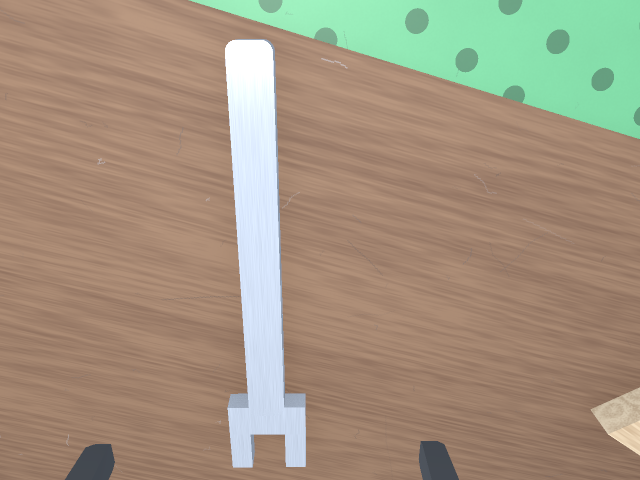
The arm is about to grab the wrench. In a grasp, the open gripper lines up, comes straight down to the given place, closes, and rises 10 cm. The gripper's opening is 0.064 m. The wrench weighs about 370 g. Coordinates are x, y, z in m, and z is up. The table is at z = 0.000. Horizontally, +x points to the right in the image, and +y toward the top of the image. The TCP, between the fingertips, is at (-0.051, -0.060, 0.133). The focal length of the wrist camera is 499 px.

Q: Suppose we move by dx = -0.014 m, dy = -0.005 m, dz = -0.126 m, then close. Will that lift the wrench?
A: Yes
